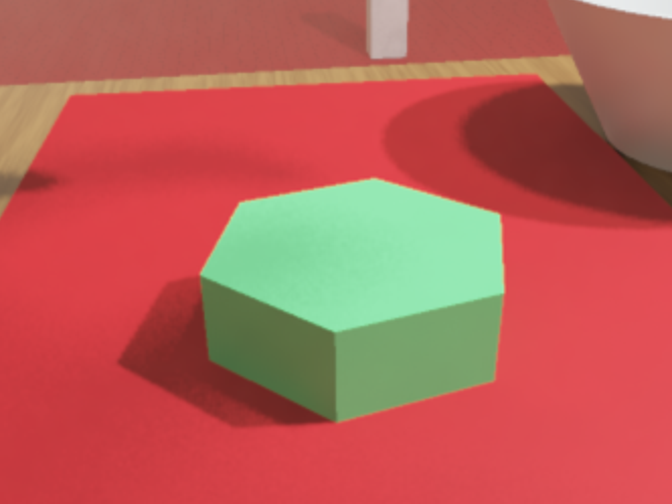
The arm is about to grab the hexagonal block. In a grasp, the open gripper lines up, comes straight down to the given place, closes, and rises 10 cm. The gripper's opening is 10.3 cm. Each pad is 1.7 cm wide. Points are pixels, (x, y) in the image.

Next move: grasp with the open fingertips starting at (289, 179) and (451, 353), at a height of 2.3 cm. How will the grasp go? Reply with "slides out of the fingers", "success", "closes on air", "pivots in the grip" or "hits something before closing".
success
